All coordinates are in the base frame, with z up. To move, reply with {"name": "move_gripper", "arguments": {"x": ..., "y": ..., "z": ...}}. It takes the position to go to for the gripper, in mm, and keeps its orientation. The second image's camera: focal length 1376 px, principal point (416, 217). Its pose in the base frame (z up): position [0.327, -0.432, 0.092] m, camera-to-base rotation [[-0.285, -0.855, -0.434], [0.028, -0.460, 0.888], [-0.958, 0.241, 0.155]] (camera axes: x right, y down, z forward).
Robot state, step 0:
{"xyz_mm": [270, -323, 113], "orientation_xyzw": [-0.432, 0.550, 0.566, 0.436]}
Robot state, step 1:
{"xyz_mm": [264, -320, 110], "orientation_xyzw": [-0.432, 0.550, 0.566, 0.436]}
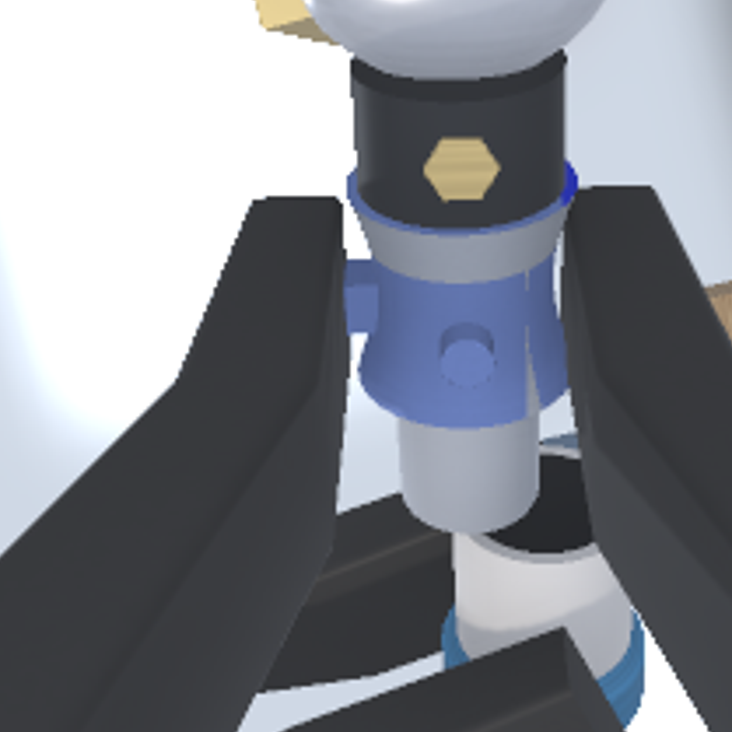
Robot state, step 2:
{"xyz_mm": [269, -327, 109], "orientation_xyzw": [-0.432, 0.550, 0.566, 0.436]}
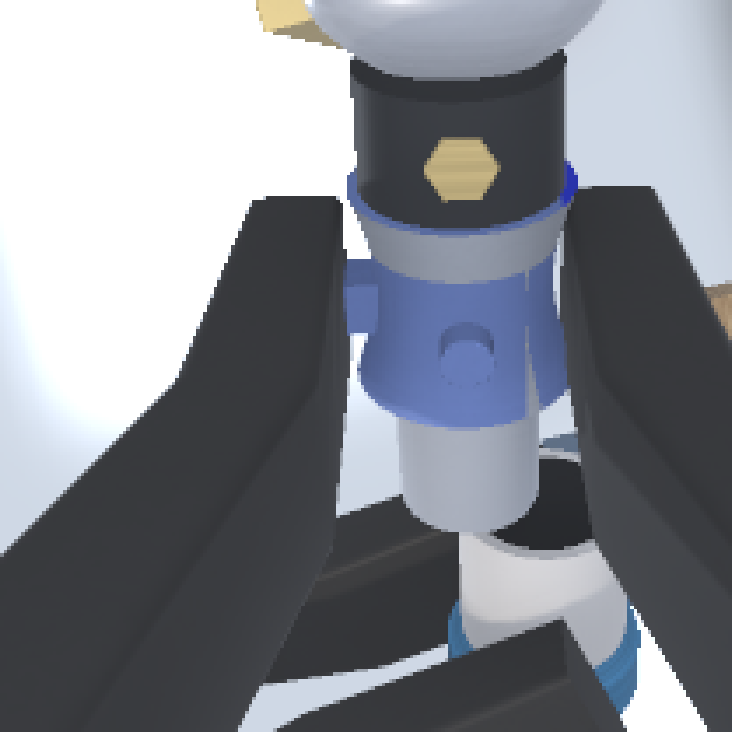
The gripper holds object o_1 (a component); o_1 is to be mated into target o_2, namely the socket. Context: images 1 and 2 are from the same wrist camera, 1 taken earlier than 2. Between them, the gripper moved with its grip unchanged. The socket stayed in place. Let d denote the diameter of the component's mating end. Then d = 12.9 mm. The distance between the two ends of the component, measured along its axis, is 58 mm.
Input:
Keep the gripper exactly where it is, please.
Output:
{"name": "move_gripper", "arguments": {"x": 269, "y": -327, "z": 109}}

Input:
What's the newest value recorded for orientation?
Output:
[-0.432, 0.550, 0.566, 0.436]
